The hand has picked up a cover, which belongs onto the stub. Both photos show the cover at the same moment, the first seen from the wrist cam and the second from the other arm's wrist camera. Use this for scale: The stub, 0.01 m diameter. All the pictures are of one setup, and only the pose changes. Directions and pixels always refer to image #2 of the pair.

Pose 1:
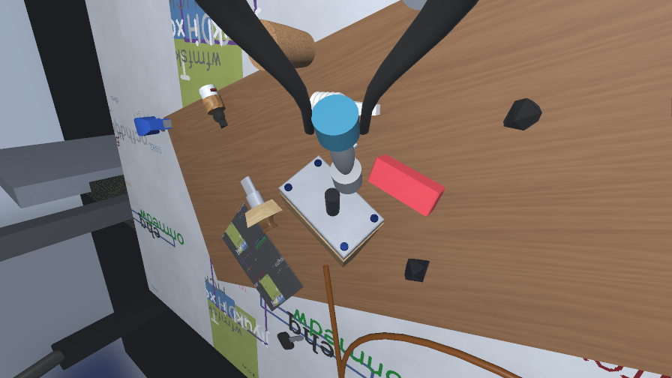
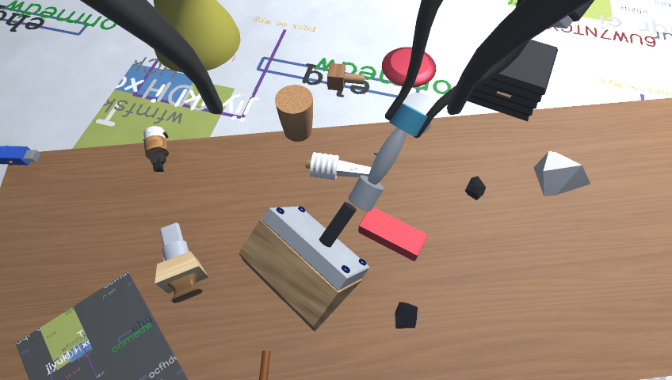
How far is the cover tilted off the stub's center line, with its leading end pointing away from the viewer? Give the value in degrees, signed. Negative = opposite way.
4
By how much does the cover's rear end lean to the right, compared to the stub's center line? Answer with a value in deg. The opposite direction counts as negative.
-5
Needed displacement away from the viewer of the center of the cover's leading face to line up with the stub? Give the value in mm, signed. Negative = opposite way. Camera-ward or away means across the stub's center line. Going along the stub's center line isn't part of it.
-12.9

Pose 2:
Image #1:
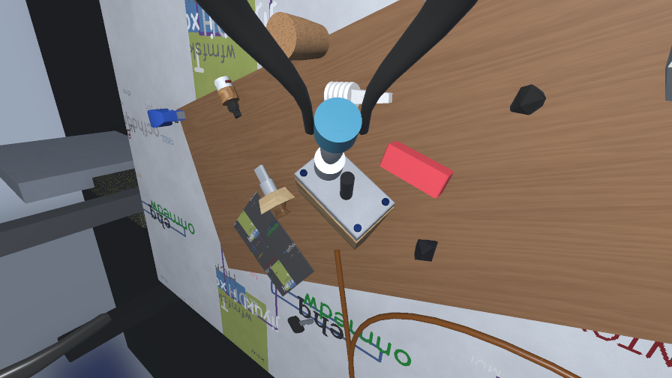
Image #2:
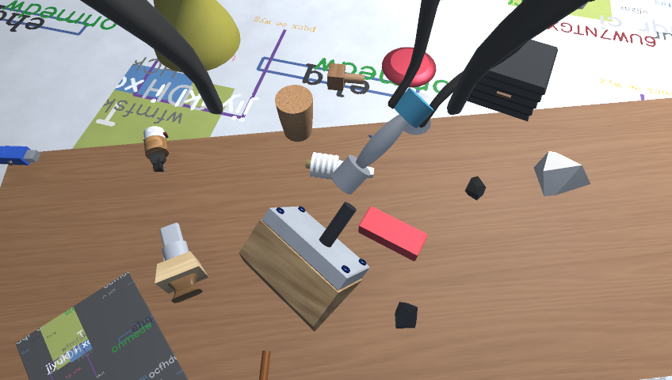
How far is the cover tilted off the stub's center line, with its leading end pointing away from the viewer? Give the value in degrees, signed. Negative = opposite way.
6
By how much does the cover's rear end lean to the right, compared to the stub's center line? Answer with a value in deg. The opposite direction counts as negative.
9
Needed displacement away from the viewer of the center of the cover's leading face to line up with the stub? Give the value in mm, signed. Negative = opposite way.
2.8

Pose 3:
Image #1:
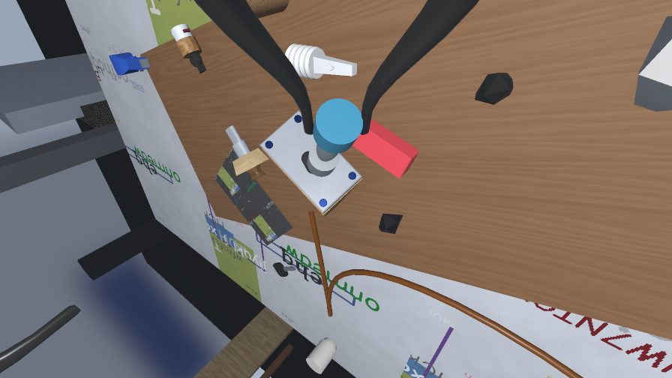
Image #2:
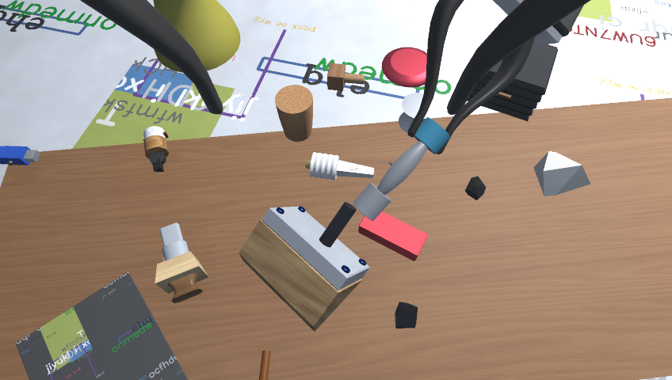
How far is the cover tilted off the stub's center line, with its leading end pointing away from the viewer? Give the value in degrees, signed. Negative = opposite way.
-6
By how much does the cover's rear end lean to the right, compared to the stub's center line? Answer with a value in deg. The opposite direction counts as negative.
7

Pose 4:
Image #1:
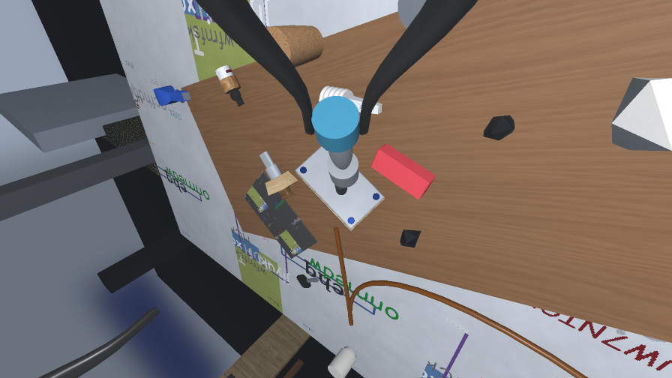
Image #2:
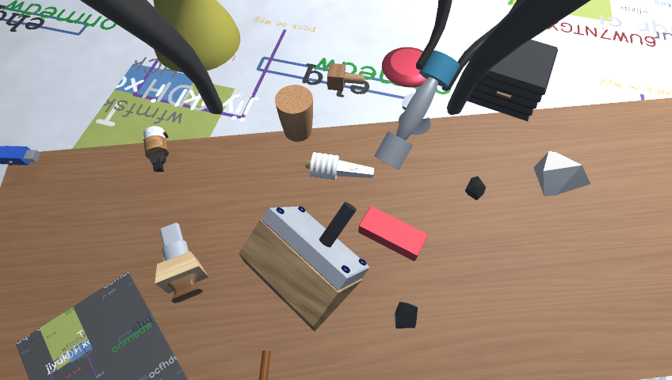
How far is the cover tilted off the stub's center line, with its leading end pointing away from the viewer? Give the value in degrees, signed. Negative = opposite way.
-5
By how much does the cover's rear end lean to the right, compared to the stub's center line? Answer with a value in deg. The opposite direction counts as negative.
-6

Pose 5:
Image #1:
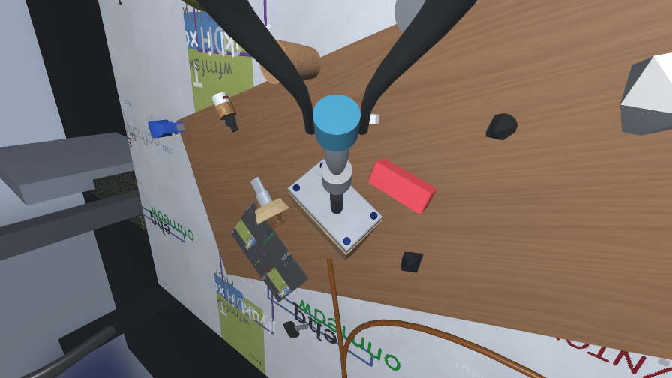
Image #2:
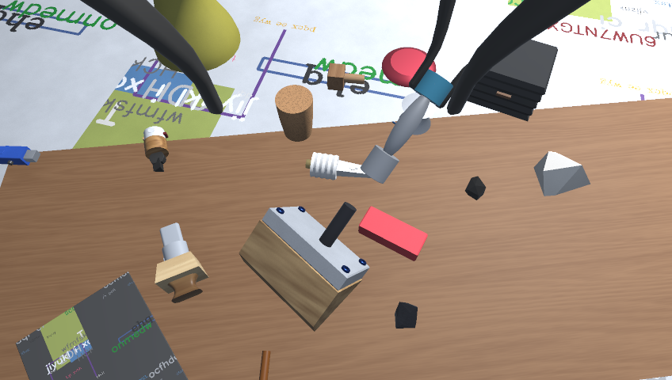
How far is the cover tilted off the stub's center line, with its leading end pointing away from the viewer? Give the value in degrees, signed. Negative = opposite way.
0
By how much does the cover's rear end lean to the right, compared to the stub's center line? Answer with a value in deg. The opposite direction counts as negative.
0
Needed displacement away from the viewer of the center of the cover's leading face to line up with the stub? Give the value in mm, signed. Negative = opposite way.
0.0

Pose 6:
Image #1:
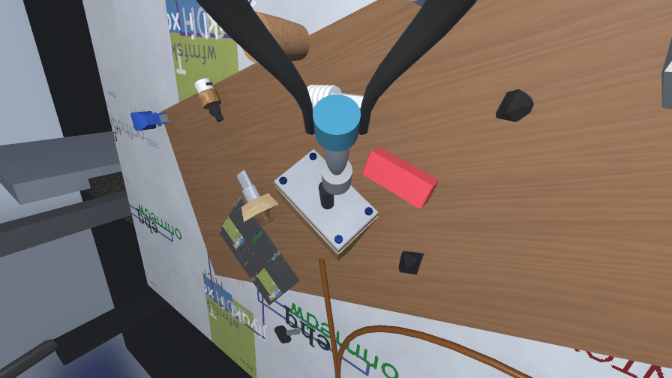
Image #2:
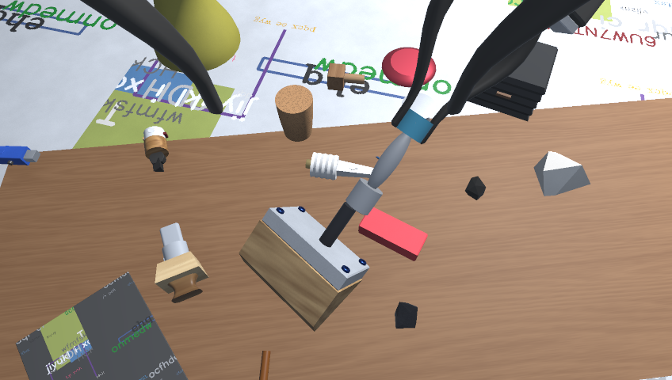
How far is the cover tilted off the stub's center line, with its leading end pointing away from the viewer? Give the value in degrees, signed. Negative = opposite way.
0
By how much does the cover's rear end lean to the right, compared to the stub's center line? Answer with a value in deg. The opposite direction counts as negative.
0
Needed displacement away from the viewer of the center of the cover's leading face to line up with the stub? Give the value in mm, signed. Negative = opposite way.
-6.8
